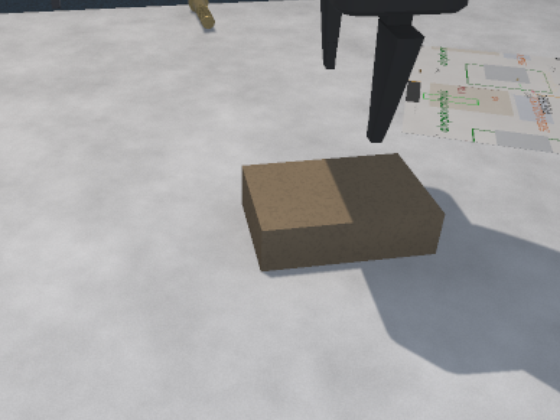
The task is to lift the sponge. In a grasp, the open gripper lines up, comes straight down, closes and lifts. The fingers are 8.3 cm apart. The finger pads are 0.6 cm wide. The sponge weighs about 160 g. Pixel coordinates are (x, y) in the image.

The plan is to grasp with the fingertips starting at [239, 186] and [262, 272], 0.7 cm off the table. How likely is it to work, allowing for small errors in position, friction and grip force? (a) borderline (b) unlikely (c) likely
a
